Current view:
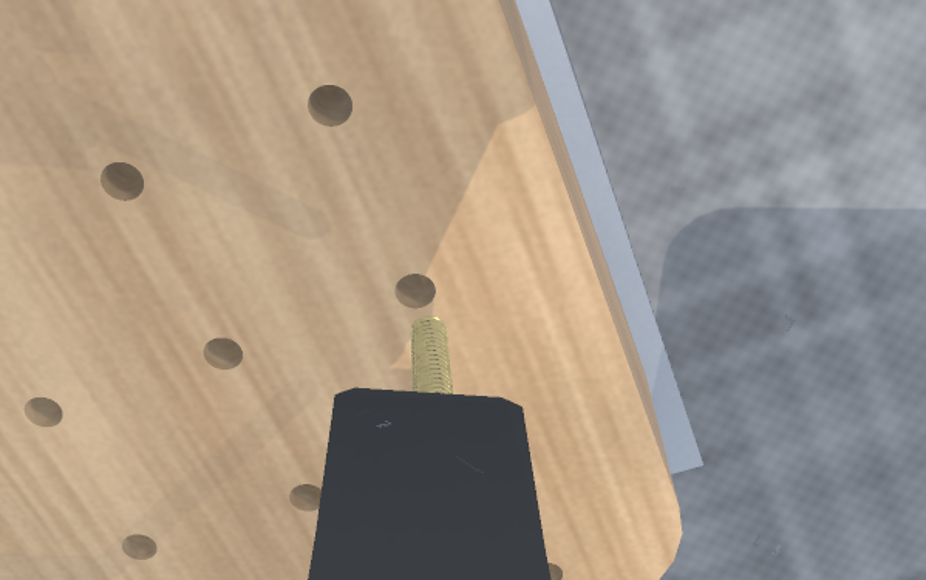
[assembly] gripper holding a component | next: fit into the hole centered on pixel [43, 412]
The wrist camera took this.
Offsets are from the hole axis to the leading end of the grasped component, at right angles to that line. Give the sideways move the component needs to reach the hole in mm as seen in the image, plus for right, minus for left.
-30 mm
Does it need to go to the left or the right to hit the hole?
left
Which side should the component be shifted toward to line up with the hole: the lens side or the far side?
the far side
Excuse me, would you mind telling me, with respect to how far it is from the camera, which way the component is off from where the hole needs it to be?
Too near the camera
